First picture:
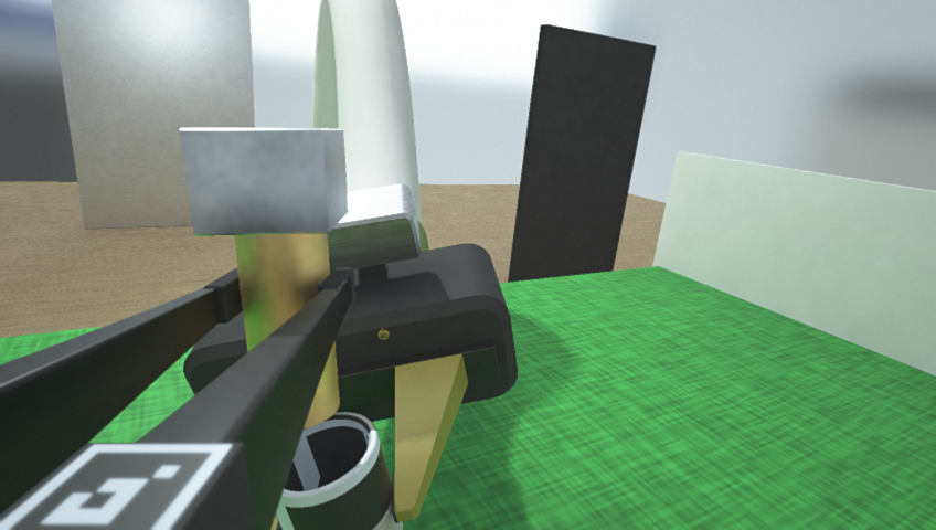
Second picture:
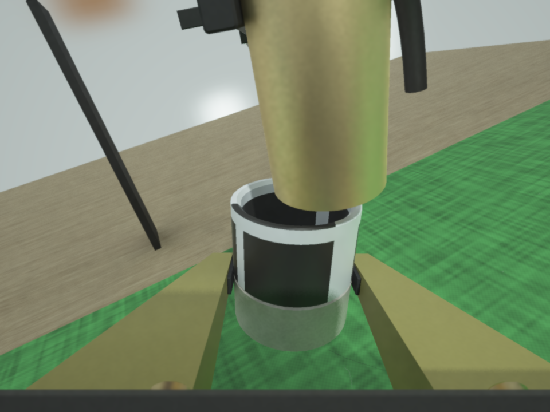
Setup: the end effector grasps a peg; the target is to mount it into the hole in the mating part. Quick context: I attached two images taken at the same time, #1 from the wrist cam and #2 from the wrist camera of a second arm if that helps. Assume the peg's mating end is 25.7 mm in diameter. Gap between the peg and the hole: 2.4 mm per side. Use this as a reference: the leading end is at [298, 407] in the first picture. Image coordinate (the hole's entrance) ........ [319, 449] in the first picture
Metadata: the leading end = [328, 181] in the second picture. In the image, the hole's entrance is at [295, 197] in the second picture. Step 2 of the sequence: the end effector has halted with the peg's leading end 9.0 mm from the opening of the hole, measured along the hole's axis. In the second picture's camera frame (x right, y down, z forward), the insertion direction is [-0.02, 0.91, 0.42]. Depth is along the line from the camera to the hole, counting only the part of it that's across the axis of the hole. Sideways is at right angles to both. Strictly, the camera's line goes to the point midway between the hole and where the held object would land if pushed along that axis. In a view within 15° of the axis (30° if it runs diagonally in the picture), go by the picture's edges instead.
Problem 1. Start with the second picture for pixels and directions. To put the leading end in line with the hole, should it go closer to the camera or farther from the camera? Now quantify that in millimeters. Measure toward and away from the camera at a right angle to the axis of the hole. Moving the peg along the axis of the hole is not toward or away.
Farther, 10.0 mm

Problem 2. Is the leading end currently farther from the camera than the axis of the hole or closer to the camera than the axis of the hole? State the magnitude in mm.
Closer, 10.0 mm

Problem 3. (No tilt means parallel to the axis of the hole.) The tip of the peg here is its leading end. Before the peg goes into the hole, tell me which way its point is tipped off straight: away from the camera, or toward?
Away

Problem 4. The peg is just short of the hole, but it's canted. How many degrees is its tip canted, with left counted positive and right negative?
-9°

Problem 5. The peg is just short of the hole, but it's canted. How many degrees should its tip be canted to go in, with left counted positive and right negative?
+9°
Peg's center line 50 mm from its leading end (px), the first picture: [284, 258]
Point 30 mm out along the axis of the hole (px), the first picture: [291, 368]
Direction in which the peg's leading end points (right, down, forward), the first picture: [0.00, 0.97, 0.26]
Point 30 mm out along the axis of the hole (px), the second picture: [301, 82]
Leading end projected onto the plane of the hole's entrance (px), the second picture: [325, 215]
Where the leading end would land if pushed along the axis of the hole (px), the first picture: [306, 429]
